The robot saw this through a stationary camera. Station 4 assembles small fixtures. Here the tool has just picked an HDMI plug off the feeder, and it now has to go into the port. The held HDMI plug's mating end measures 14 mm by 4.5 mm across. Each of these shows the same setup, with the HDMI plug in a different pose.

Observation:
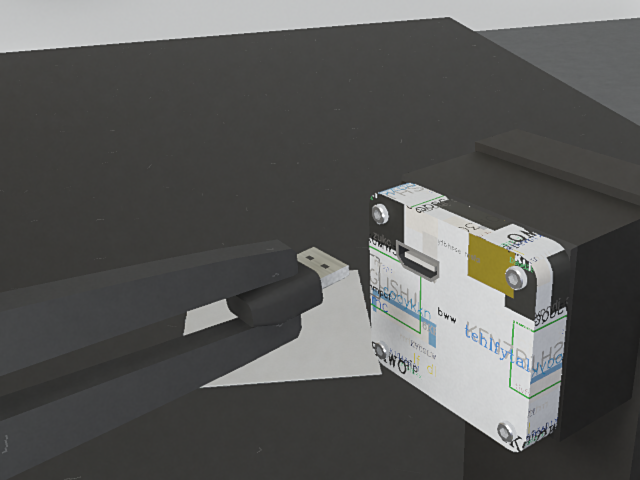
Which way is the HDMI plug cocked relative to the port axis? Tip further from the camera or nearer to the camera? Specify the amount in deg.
Nearer, 2.4°

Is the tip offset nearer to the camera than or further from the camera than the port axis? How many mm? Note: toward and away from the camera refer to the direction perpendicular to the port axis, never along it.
Further, 3.3 mm

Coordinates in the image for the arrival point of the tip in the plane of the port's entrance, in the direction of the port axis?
(399, 238)

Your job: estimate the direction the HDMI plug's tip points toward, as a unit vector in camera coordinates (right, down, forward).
[0.80, -0.36, 0.48]

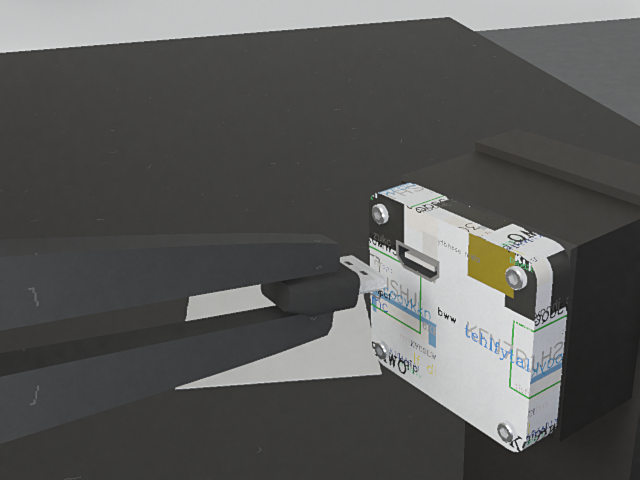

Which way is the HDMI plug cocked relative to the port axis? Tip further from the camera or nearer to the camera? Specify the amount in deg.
Further, 5.0°

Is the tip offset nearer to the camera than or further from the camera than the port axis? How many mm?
Nearer, 0.8 mm

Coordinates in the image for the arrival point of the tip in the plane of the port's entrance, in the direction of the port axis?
(416, 255)

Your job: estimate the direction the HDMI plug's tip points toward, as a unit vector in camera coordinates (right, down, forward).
[0.81, -0.11, 0.57]

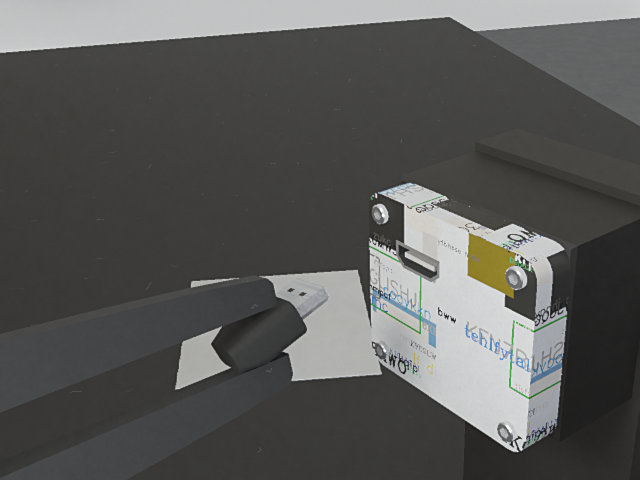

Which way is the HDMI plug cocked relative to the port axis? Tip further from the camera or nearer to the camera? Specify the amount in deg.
Nearer, 10.7°

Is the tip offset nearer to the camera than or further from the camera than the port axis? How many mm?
Further, 4.0 mm

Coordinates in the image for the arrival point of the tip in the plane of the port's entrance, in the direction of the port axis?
(404, 254)

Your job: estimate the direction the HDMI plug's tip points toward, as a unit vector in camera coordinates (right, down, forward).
[0.75, -0.56, 0.35]

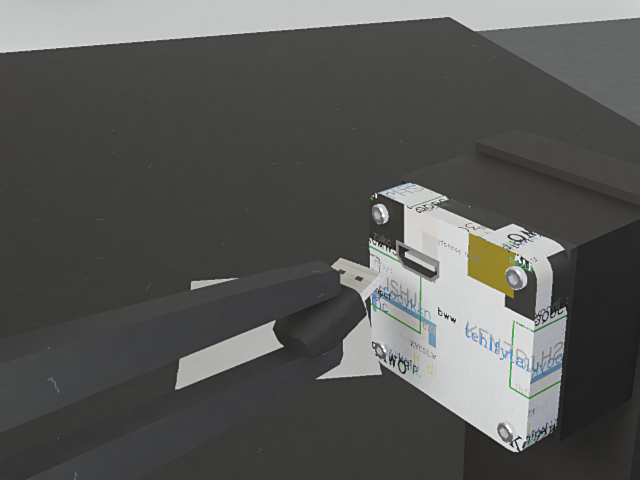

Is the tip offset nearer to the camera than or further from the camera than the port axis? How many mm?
Further, 5.0 mm

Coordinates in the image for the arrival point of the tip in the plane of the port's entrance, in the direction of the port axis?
(402, 256)

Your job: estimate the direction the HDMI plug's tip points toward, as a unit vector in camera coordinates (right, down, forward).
[0.65, -0.62, 0.45]

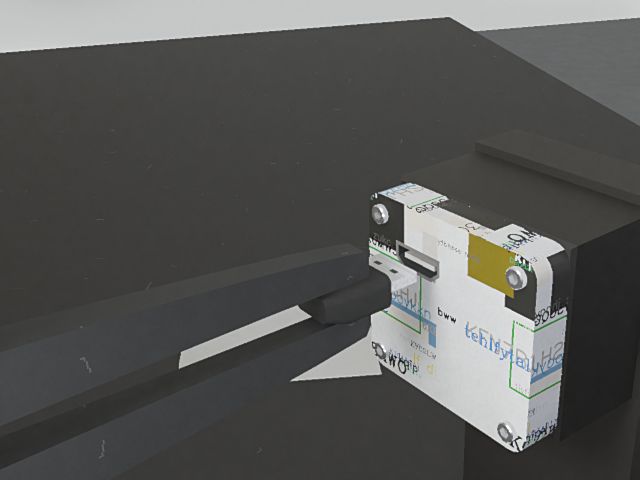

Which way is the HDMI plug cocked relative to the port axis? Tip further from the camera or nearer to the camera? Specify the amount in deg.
0.0°

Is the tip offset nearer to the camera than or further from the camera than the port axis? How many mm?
0.0 mm

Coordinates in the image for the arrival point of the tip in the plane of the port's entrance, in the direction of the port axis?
(417, 262)

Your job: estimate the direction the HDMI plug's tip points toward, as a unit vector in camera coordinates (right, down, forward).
[0.81, -0.28, 0.52]

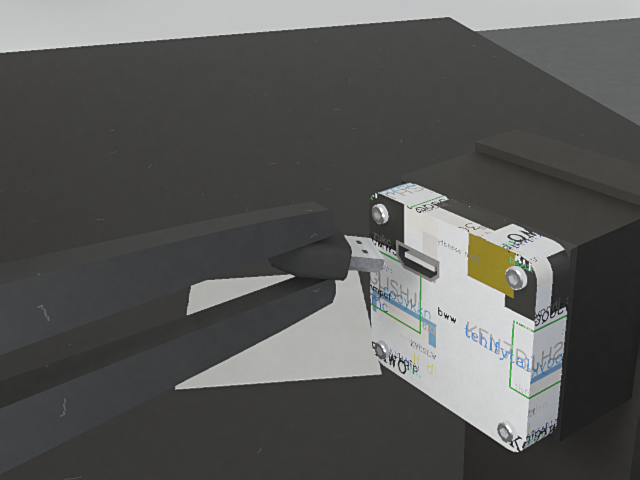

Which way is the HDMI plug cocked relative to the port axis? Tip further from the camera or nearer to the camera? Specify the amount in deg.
Nearer, 13.1°

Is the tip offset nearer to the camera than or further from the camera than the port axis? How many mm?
Further, 0.8 mm

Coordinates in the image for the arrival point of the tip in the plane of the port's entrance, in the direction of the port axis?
(408, 244)

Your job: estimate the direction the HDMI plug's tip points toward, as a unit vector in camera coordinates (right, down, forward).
[0.96, 0.10, 0.26]

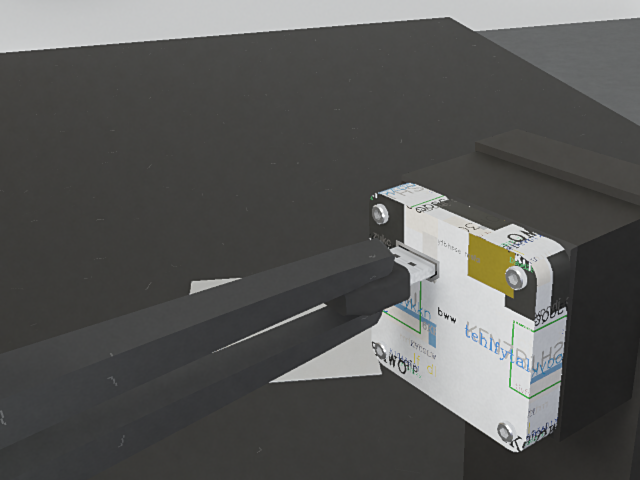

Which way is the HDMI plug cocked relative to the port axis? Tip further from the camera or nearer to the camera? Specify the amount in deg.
0.0°

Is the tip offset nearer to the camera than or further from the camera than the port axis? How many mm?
0.0 mm

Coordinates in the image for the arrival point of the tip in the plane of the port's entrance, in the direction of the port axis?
(417, 262)

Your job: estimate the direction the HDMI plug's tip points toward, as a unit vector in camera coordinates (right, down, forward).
[0.81, -0.28, 0.52]

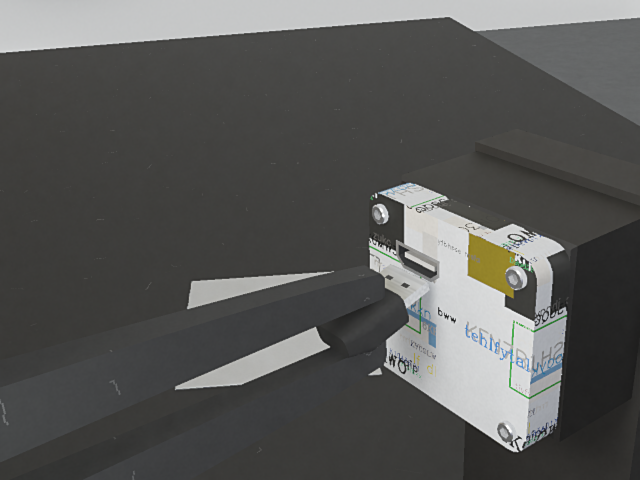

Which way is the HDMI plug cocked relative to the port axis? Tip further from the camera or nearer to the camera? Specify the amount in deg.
Nearer, 8.6°

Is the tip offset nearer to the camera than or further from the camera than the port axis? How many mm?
Further, 2.6 mm

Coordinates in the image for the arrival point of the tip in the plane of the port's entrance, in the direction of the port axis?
(416, 276)

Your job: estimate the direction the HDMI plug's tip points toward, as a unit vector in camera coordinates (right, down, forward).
[0.75, -0.54, 0.39]
